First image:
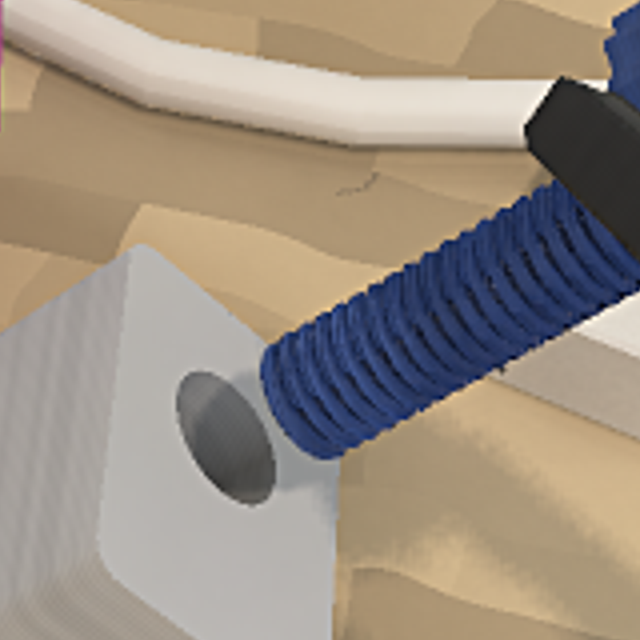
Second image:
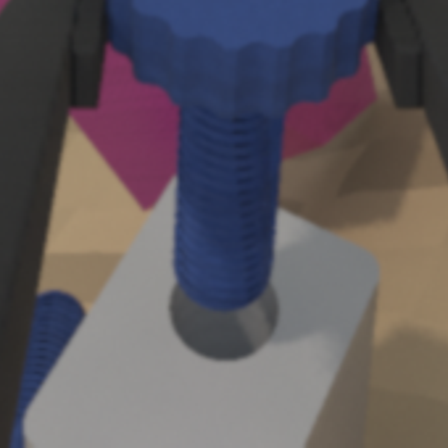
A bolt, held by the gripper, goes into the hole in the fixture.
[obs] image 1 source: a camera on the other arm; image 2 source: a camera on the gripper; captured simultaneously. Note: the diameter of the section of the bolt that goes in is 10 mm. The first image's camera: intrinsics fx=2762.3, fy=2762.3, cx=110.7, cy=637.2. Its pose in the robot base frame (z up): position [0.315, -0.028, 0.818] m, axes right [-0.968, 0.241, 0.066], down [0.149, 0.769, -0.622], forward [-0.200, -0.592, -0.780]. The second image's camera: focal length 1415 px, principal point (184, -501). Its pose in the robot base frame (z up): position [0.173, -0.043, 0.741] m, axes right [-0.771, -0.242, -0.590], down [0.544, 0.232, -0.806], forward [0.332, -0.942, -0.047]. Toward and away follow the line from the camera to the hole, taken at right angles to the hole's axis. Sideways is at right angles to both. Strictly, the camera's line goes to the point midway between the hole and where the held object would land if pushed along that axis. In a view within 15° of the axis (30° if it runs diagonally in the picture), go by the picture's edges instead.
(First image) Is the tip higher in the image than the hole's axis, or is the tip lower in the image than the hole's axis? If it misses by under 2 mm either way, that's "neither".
neither
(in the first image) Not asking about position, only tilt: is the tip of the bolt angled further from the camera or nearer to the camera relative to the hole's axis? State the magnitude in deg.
nearer, 1.5°
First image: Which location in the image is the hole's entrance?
(227, 437)
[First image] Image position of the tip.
(300, 403)
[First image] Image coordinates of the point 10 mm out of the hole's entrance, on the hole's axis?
(328, 378)
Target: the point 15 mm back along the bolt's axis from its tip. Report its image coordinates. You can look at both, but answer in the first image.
(464, 310)
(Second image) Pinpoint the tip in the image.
(222, 266)
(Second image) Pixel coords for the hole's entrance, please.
(223, 306)
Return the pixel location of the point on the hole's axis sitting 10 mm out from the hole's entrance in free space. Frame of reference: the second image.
(225, 242)
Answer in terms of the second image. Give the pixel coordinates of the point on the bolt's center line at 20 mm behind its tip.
(231, 126)
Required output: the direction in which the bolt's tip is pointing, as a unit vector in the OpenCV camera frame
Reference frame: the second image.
[-0.03, 0.89, 0.45]
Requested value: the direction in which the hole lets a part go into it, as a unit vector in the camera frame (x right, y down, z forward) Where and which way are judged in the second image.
[0.00, 0.89, 0.45]
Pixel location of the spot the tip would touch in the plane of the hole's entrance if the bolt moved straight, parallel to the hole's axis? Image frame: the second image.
(221, 313)
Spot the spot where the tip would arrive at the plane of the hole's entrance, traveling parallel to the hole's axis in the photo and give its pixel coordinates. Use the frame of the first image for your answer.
(227, 445)
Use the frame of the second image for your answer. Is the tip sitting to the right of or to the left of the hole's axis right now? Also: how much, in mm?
left, 0.2 mm
